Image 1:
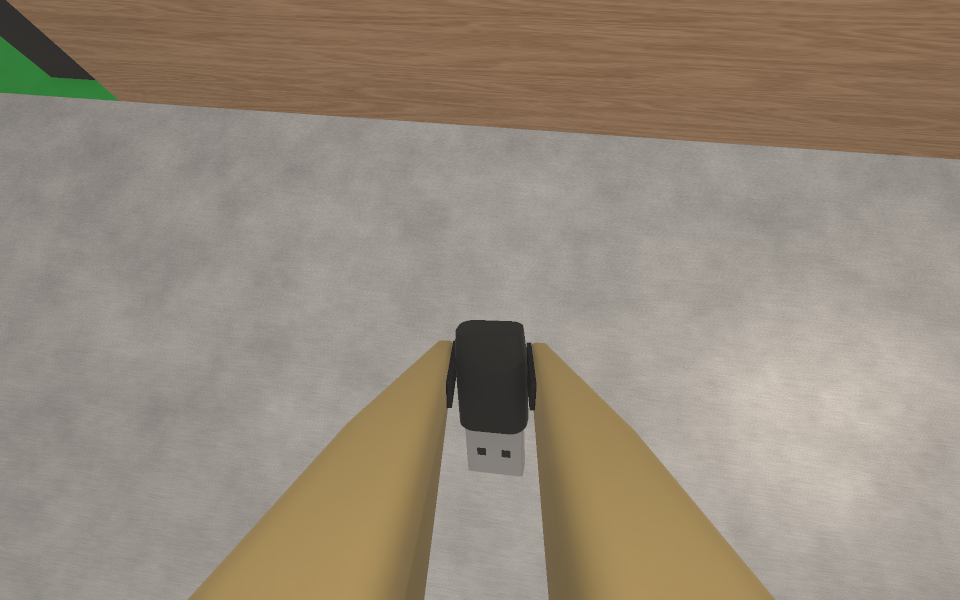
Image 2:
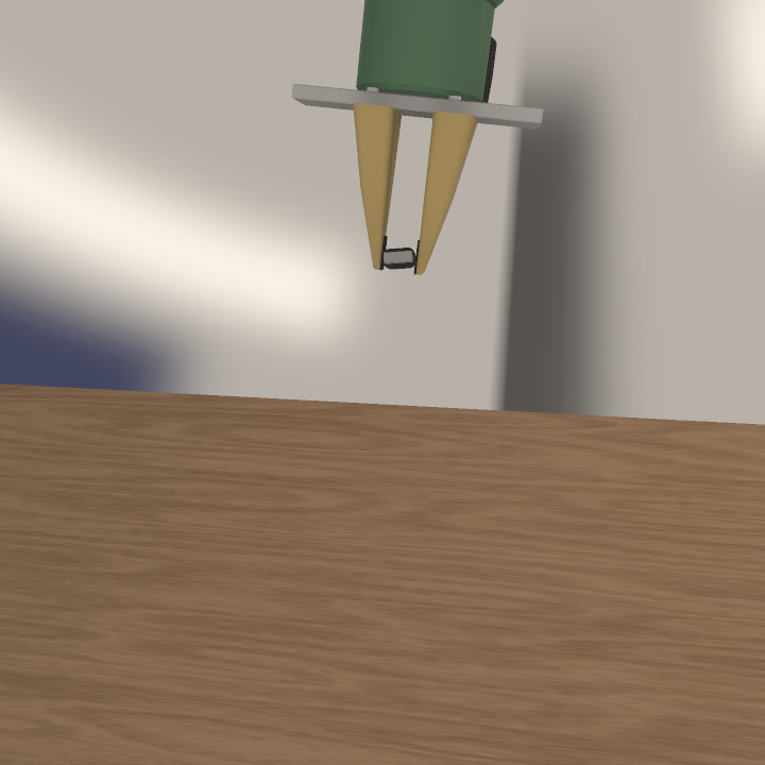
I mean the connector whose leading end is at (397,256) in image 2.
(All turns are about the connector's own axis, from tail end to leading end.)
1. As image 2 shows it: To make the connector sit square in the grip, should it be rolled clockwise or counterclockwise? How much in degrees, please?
Clockwise, 11°
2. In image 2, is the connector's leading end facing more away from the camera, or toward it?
Toward
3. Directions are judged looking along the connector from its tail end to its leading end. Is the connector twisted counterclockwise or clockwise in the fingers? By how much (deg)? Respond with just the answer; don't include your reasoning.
Clockwise, 11°
